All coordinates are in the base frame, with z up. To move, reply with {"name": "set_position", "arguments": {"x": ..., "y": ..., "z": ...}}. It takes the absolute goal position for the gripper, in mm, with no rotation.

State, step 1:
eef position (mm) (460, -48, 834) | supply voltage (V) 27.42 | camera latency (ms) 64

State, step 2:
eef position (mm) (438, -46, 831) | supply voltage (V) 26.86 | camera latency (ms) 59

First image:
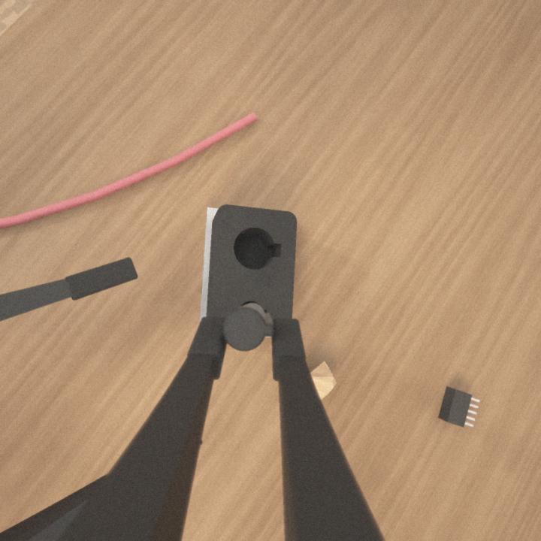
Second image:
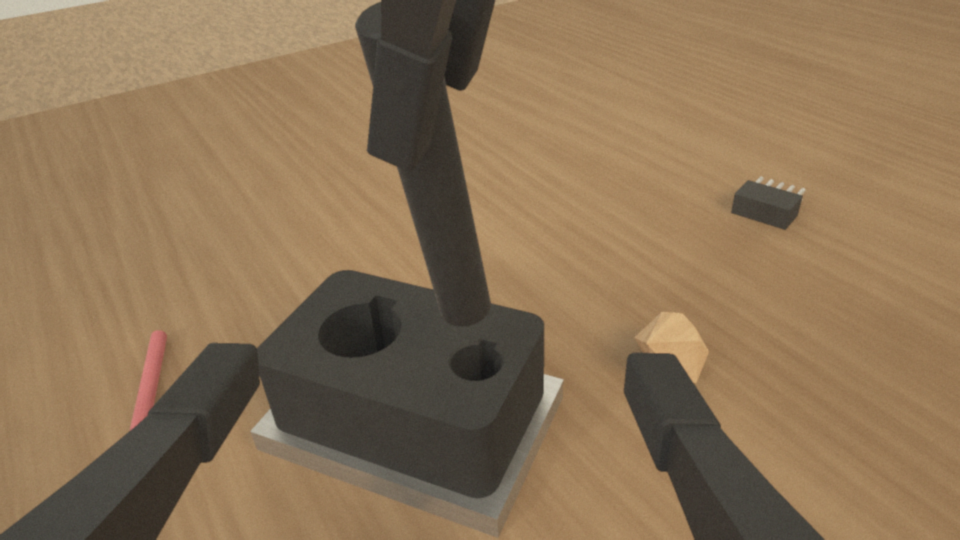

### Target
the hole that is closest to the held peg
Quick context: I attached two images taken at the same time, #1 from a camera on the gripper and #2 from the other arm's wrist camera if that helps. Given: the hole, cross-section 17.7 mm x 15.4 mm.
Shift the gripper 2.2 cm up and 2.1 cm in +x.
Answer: {"name": "set_position", "arguments": {"x": 459, "y": -46, "z": 853}}
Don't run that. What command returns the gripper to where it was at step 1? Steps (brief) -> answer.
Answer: Now at (438, -46, 831)
Move by (22, -2, 3)
x: 438 + 22 = 460
y: -46 - 2 = -48
z: 831 + 3 = 834
So: {"name": "set_position", "arguments": {"x": 460, "y": -48, "z": 834}}
